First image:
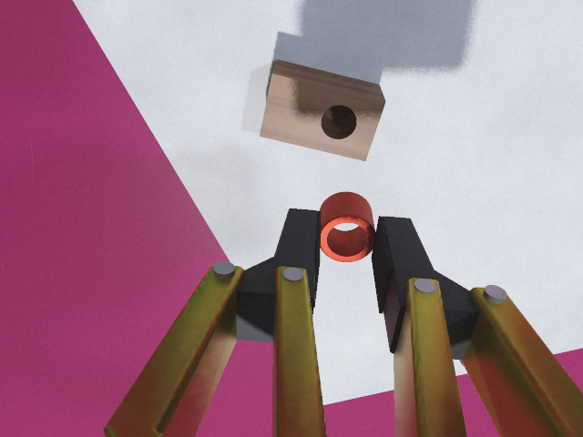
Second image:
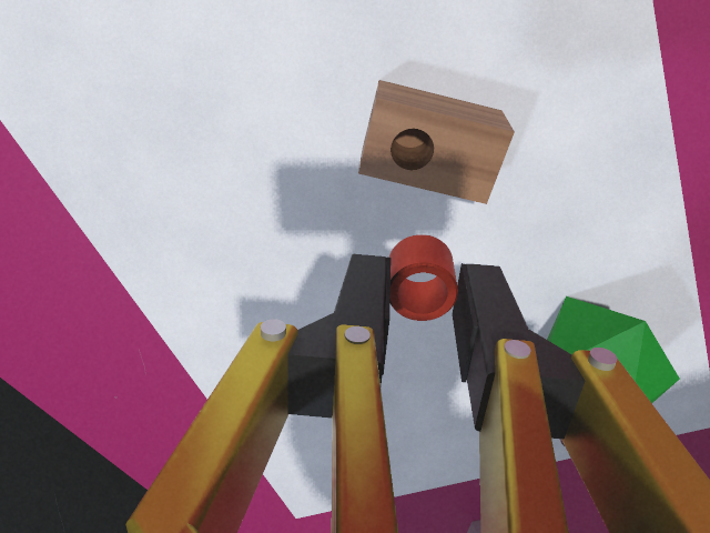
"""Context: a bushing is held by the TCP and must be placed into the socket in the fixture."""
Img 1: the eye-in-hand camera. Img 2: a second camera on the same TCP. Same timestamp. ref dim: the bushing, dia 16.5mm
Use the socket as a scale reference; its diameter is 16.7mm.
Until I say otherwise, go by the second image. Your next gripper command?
It's lined up and straight, so guide it straight in.
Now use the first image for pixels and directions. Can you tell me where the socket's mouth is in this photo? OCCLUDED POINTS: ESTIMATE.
[338, 122]
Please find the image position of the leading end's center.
[345, 215]
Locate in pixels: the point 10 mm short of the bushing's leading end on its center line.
[346, 232]
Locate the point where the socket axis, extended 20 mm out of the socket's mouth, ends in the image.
[339, 138]
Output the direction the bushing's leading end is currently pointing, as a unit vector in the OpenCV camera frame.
[0.06, -0.51, 0.86]
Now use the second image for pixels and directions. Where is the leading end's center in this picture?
[420, 263]
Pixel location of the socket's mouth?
[412, 149]
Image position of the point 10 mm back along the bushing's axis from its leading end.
[422, 284]
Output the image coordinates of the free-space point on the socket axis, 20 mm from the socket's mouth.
[413, 168]
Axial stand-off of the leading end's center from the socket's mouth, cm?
8.6 cm
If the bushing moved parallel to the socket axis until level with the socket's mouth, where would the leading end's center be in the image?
[412, 149]
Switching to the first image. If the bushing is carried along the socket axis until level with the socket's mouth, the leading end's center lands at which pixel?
[338, 122]
